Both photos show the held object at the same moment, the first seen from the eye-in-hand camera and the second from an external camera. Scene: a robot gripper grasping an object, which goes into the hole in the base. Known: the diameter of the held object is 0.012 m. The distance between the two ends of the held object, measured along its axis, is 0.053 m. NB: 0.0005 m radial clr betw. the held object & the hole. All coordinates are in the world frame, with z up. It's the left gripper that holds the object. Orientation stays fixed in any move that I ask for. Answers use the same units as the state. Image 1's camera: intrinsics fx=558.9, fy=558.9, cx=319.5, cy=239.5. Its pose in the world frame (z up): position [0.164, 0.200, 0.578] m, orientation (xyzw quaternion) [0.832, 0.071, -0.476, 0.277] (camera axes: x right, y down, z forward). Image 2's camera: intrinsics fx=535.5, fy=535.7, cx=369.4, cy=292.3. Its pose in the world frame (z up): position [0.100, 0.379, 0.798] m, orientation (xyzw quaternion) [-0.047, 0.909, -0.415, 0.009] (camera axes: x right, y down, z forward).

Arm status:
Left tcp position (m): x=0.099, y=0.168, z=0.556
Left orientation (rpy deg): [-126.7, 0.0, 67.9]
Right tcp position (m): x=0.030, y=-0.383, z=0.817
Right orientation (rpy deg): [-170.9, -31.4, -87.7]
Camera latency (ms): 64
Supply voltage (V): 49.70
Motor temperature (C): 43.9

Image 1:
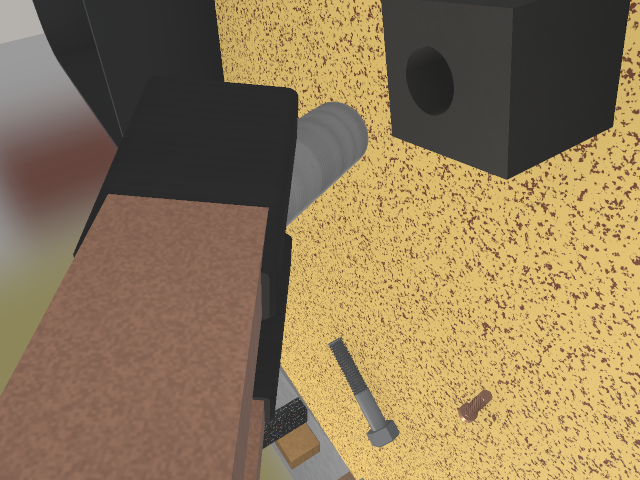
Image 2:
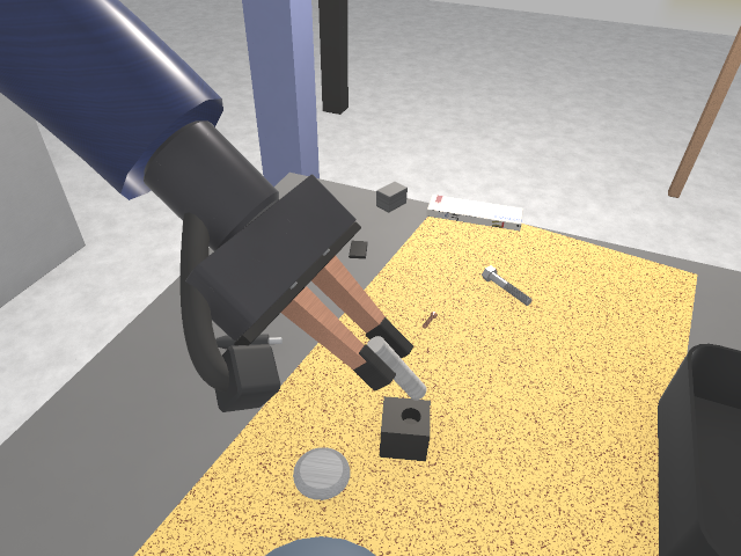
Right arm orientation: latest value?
[-170.9, -31.4, -87.7]
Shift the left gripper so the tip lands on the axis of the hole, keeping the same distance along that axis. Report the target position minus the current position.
x=0.003, y=0.005, z=0.000
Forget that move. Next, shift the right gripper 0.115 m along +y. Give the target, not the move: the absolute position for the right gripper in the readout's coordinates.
x=0.030, y=-0.268, z=0.817
